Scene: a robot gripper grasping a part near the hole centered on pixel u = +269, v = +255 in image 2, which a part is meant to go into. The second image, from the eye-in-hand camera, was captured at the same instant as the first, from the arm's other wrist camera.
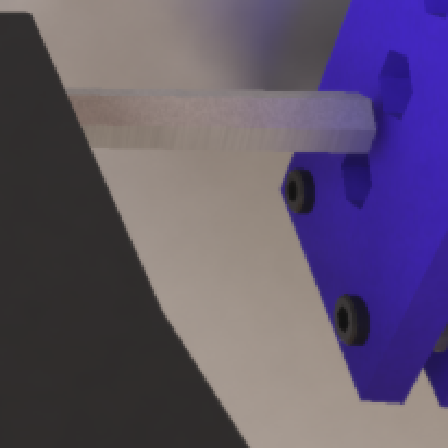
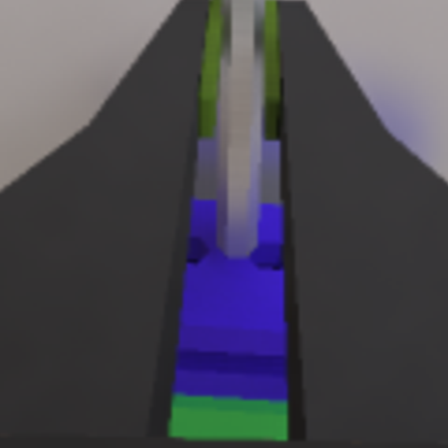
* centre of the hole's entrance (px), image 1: (395, 84)
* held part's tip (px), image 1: (366, 122)
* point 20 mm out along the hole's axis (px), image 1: (178, 73)
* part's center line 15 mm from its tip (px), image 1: (206, 119)
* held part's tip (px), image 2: (236, 246)
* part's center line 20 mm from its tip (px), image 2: (240, 128)
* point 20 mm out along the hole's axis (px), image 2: (280, 138)
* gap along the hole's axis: 1.2 mm
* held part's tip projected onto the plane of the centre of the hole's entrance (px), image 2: (236, 253)
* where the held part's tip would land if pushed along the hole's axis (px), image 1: (379, 123)
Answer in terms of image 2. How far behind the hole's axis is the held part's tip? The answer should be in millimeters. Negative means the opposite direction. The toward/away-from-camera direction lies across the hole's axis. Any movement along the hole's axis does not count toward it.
-0.4
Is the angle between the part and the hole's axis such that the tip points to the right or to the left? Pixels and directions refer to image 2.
right
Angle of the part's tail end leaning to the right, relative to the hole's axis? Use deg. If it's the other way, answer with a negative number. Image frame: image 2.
-3
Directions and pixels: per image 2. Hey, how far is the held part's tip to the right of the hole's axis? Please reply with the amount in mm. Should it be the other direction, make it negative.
-5.0
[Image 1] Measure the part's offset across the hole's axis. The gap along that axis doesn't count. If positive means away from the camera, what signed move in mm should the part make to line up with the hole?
-3.2 mm
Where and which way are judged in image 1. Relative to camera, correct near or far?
Near
